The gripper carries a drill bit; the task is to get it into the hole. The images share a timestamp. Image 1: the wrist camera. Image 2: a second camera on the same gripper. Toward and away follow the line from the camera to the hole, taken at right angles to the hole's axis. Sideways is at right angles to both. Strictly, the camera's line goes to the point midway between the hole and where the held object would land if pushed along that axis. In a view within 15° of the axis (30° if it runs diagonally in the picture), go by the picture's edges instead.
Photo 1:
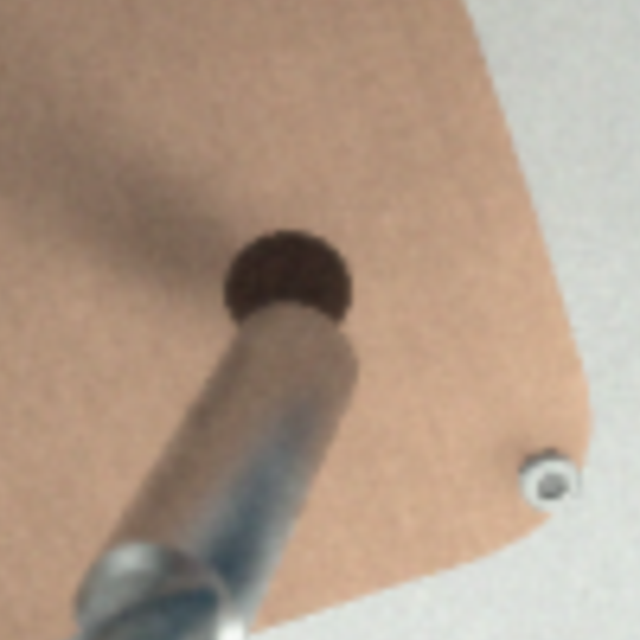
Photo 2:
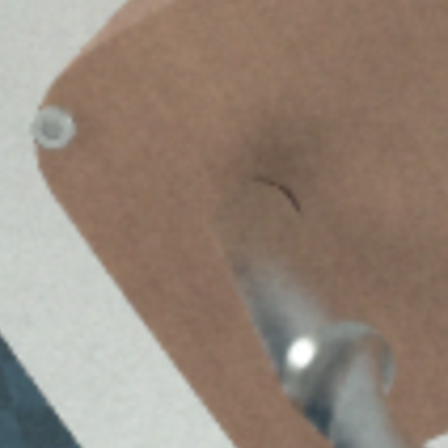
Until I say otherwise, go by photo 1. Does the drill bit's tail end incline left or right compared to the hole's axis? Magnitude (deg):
Left, 16 deg

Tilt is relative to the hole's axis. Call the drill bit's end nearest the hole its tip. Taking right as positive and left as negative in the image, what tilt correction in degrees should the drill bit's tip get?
-16°

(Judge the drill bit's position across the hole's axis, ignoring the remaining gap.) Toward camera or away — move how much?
3 mm toward the camera.
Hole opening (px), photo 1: (288, 291)
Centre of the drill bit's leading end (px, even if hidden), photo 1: (295, 361)
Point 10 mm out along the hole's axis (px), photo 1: (302, 338)
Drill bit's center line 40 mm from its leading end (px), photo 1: (159, 617)
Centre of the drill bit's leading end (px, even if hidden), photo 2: (251, 220)
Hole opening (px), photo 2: (260, 219)
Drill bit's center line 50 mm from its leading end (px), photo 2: (370, 426)
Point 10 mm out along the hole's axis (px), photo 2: (252, 252)
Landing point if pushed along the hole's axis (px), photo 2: (257, 196)
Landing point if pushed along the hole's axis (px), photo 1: (285, 325)

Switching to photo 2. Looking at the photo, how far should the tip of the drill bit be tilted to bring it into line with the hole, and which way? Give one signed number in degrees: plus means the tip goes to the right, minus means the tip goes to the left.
16°
